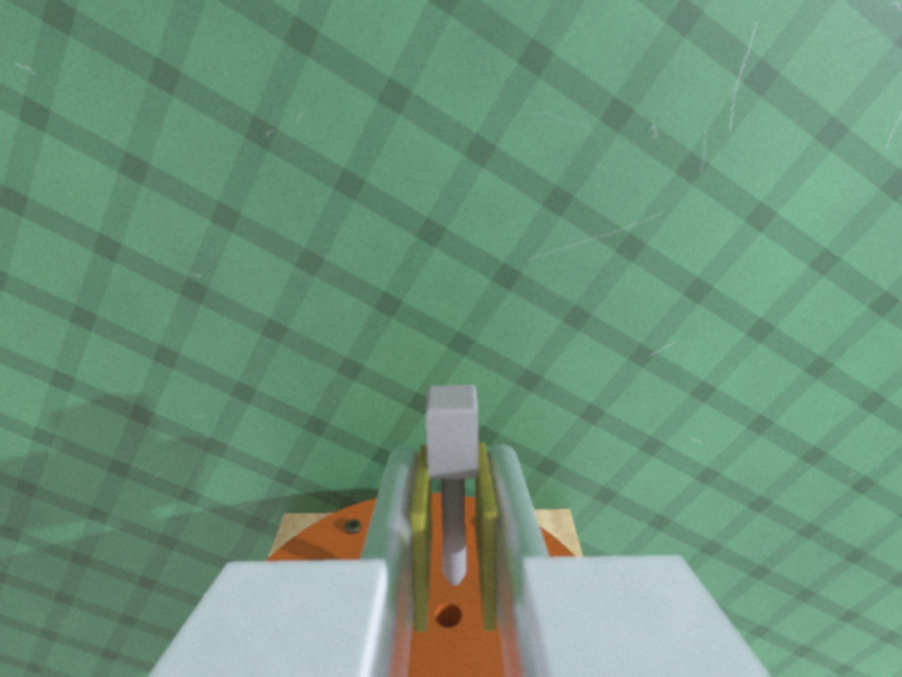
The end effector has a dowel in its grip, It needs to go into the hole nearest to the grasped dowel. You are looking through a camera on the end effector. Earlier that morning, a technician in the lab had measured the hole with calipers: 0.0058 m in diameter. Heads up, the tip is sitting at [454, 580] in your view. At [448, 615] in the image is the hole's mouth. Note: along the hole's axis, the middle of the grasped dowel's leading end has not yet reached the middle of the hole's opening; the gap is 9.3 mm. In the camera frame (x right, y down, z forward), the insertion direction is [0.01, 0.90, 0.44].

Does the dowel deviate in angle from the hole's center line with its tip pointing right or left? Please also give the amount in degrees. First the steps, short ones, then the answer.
Tip at [454, 580]
30 mm back along its center line: [452, 461]
If it were straight, that would be at [452, 461]
The difference has a component of 0.0 px right
At about 5.65 px/mm, that's 0.0 / 5.65 = 0.0 mm
Its tail end leans asin(0.0 / 30) = 0° that way
Answer: 0°
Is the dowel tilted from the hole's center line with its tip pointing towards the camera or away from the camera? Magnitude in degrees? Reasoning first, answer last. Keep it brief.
If it were straight, the dowel would be seen about 40° from end-on
It's seen about 40° from end-on
Its tail end leans 40 - 40 = 0°
Answer: 0°
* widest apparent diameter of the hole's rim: 28 px
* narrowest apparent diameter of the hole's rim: 25 px
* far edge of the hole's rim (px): [448, 603]
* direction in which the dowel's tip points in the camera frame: [0.01, 0.90, 0.44]
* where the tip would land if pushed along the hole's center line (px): [455, 611]
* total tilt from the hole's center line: 0°
